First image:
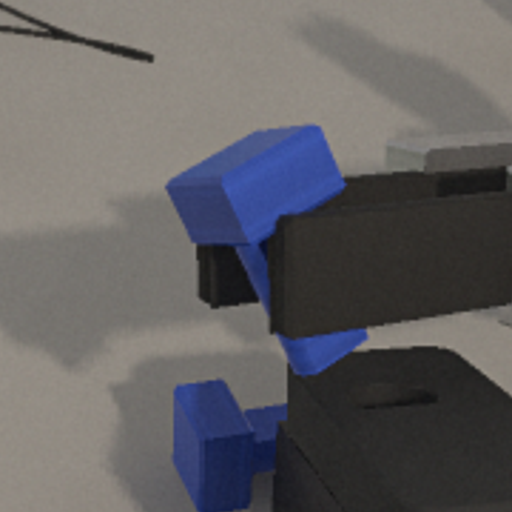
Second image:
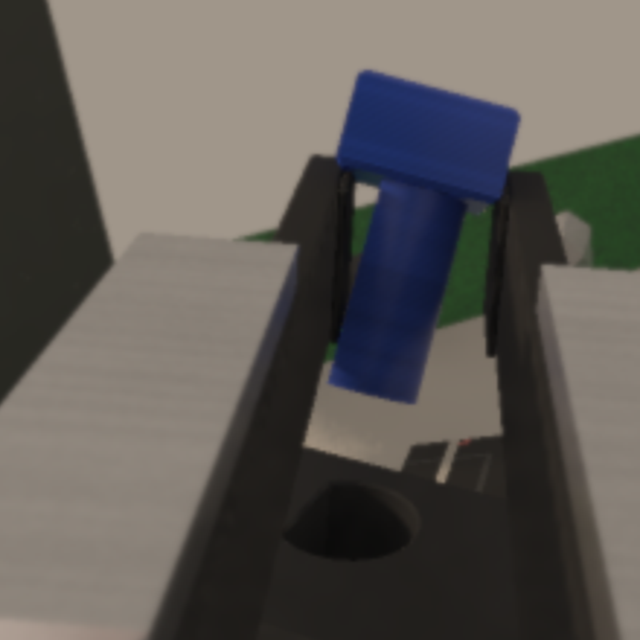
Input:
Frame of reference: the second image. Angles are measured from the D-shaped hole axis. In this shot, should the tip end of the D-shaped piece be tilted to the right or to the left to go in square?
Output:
It should be tilted to the right.
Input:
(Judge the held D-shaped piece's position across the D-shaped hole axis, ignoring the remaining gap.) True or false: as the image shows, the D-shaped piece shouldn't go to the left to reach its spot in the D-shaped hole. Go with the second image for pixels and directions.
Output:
False
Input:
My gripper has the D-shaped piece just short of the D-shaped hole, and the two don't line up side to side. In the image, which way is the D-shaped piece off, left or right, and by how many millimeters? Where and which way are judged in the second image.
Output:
Right, 0.7 mm
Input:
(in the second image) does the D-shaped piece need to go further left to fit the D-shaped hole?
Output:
yes
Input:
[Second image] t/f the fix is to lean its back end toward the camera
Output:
true
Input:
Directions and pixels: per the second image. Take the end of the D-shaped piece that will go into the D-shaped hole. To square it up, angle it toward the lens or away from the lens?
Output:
Away from the lens
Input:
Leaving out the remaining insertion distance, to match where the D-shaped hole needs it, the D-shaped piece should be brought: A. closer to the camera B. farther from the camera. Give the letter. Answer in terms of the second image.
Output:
A
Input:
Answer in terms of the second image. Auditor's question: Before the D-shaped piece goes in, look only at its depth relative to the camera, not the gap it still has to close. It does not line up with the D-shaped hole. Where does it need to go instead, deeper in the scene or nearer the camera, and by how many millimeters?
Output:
Nearer the camera, 14.9 mm
